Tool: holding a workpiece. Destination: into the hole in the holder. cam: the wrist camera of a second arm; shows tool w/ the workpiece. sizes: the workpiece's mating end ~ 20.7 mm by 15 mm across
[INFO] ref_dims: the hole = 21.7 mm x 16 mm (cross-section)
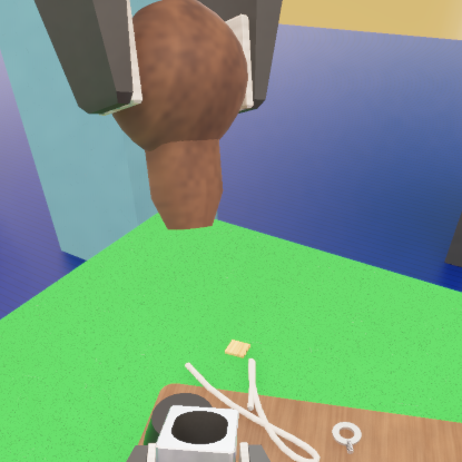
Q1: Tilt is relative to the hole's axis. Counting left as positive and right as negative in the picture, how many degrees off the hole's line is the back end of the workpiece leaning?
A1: 7°
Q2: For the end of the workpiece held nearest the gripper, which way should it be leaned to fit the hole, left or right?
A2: right
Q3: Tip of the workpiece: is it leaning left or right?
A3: Right.
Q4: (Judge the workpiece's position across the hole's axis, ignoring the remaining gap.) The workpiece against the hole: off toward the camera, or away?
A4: away
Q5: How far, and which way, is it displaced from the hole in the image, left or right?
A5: 3.8 mm left
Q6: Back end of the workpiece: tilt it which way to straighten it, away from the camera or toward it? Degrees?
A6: Toward the camera, 2°
